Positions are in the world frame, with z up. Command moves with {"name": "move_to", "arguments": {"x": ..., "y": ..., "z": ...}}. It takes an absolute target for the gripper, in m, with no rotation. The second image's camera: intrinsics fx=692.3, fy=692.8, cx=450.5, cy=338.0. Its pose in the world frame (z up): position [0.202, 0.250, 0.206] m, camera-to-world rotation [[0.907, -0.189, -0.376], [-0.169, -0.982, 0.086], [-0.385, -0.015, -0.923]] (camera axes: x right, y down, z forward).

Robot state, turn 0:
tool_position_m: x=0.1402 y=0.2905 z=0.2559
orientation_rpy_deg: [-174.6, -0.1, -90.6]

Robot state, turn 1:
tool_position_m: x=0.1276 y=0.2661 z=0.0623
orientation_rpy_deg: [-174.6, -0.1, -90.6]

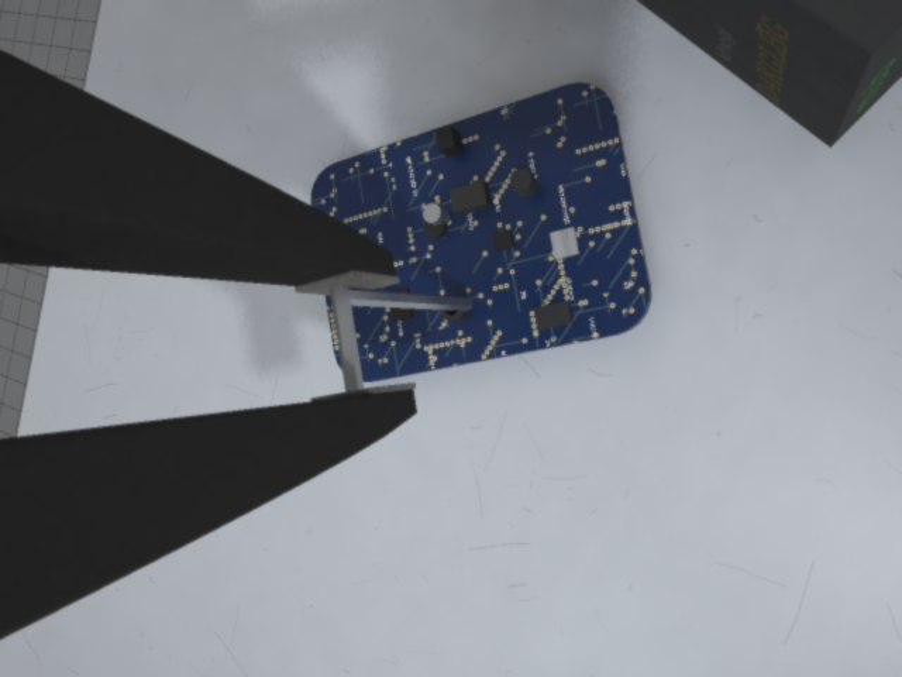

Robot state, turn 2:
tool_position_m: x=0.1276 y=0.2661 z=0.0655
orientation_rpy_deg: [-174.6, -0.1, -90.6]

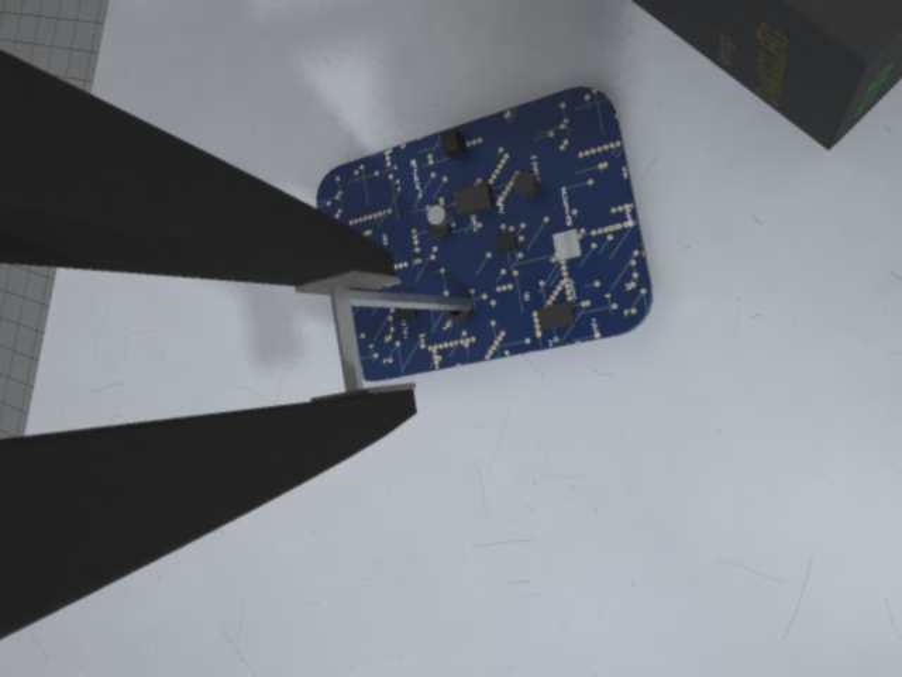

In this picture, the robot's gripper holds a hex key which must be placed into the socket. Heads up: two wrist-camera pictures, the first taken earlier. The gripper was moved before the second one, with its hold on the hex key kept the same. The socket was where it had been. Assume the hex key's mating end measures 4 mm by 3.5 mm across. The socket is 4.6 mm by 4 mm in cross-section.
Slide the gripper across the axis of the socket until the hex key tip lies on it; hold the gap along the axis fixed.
{"name": "move_to", "arguments": {"x": 0.1209, "y": 0.2665, "z": 0.0655}}
